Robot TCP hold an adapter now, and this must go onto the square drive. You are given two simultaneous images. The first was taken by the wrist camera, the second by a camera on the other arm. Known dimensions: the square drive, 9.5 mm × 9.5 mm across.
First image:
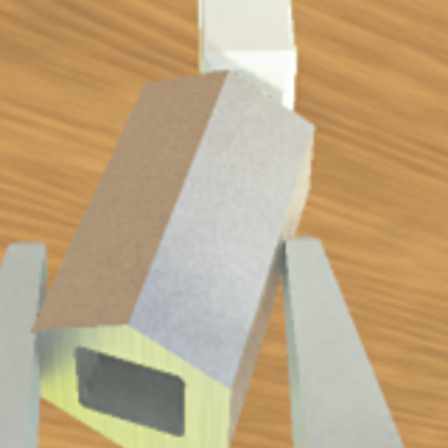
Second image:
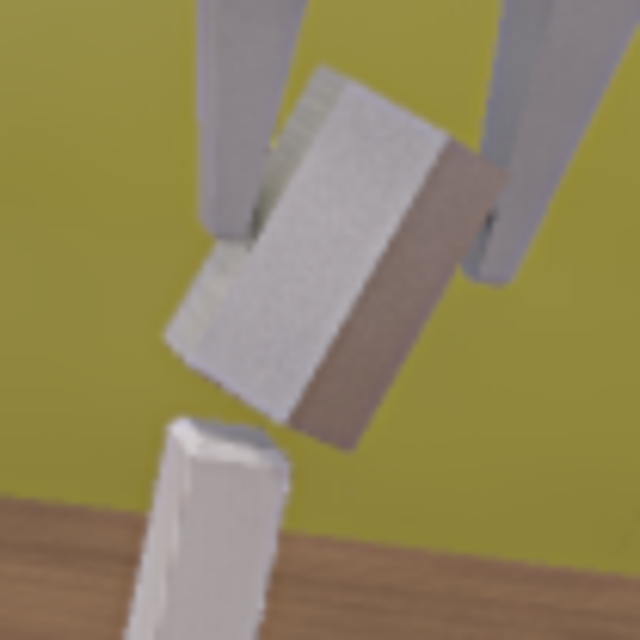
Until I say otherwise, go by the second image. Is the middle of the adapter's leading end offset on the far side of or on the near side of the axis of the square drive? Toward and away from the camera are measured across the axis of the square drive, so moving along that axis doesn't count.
far side
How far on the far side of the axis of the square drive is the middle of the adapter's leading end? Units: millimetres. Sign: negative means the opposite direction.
3
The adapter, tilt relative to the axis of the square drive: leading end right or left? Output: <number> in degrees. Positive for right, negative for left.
-18
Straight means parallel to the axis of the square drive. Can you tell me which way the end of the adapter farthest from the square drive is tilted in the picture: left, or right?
Right
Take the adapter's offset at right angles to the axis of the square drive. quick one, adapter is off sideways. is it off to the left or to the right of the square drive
to the right
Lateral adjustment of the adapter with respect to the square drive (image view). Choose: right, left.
Left
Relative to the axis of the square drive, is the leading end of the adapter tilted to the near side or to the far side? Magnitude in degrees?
6° to the near side
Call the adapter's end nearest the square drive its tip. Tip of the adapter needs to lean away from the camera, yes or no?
Yes
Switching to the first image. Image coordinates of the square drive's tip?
[248, 92]
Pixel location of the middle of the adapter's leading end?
[228, 135]
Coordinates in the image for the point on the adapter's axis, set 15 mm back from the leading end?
[181, 257]
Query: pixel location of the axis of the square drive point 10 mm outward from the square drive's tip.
[254, 172]
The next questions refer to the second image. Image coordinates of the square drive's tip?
[232, 434]
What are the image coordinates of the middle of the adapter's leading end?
[255, 396]
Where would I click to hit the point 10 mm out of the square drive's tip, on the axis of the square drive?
[255, 325]
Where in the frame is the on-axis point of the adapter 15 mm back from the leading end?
[338, 251]
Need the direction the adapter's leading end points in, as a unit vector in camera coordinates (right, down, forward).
[-0.50, 0.87, -0.05]
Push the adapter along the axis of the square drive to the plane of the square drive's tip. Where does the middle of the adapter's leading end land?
[249, 428]
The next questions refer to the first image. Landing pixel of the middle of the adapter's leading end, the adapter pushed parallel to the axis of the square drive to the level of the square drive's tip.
[226, 112]
